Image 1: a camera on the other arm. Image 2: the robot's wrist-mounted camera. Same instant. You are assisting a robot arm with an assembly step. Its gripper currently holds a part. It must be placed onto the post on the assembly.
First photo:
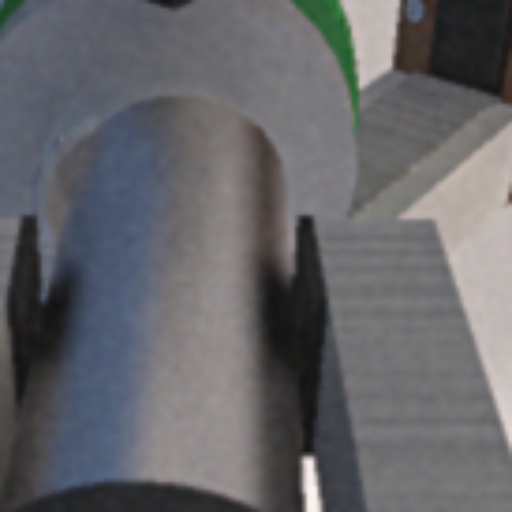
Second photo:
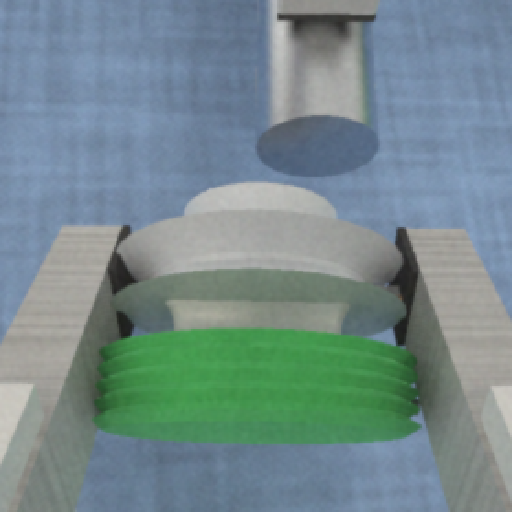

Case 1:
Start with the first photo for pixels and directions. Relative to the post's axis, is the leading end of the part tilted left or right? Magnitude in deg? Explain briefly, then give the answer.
Leading end at (148, 213)
30 mm back along its center line: (166, 110)
If it were straight, that would be at (160, 108)
The difference has a component of 6.3 px right
At about 6.6 px/mm, that's 6.3 / 6.6 = 1.0 mm
Its tail end leans asin(1.0 / 30) = 2° that way, so its leading end points left
So: left, 2 deg
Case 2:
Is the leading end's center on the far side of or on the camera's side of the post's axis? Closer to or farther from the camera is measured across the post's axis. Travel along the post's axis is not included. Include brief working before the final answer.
The first photo: leading end at (148, 213), post at (179, 191)
The second photo: leading end at (260, 217), post at (317, 149)
Let g be the gap along the axis, d the offset away from the first photo's camera, and s the offset to the right in the first photo
s ≈ -3.6 mm
In the first photo it looks -3.1 mm out along the axis: 0.52 g - 0.85 d - 0.02 s = -3.1
In the second photo it looks 13.1 mm out along the axis: 0.87 g - 0.01 d - 0.49 s = 13.1
Solving: g = 13.2 mm, d = 11.8 mm
So: far side
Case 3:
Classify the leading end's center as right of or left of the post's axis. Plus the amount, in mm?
left, 3.6 mm
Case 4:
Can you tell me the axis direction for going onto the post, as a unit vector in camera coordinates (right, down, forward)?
[-0.05, 0.59, -0.81]
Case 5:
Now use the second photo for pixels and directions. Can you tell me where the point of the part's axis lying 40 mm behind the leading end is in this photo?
(256, 418)
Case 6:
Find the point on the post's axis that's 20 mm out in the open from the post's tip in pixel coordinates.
(319, 241)
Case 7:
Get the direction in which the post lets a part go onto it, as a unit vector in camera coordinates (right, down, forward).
[0.00, -0.95, 0.31]
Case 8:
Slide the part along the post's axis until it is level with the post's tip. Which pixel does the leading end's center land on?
(261, 159)
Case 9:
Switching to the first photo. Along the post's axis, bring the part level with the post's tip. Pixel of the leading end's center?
(141, 270)
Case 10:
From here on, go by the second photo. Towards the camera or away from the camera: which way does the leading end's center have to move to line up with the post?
towards
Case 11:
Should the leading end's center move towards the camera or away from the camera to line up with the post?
towards
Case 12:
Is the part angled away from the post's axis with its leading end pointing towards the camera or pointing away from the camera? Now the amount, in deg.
away, 2 deg
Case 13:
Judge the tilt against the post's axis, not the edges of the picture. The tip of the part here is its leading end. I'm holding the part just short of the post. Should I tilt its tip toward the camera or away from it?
Toward the camera.
